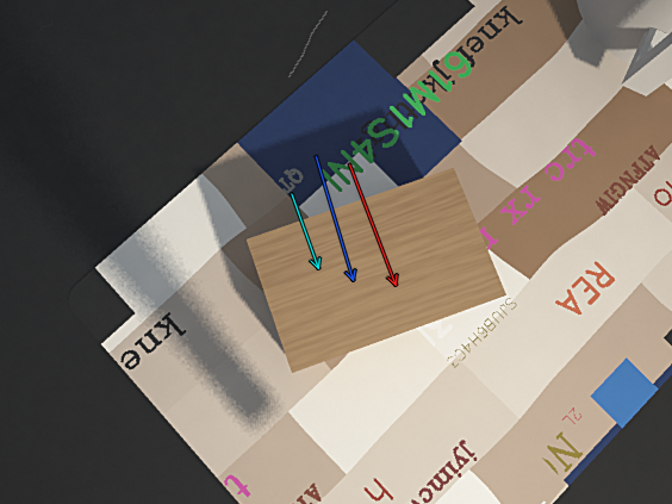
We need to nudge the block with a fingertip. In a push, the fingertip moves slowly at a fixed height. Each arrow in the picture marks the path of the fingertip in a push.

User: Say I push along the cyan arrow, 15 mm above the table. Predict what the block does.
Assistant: It slides, and turns counterclockwise by about 25° (seen from above).
